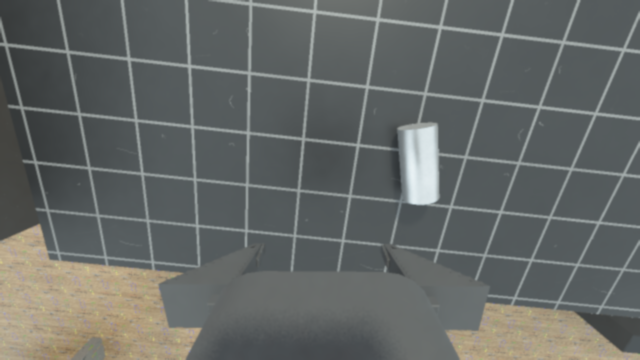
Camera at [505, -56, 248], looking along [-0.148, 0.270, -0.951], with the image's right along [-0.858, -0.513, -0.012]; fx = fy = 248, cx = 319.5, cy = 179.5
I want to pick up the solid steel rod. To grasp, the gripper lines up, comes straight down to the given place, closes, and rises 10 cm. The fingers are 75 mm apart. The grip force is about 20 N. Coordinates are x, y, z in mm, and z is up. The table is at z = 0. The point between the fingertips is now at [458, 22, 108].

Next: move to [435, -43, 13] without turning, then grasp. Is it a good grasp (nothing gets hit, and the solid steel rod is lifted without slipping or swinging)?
No.

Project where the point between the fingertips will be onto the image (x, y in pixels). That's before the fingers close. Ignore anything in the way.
[379, 151]
